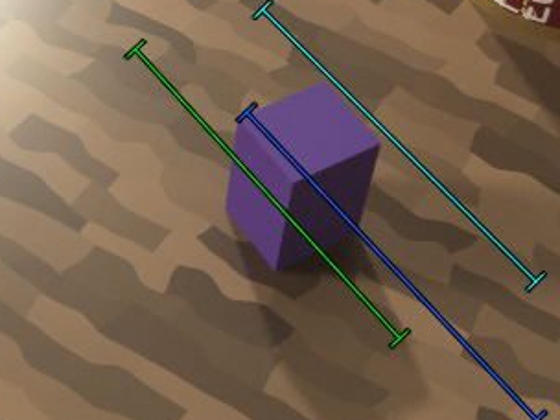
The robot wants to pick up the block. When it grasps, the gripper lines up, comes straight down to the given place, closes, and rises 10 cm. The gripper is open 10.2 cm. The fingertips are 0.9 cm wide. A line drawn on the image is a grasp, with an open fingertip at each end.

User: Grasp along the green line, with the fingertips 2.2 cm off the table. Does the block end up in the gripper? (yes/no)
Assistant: yes
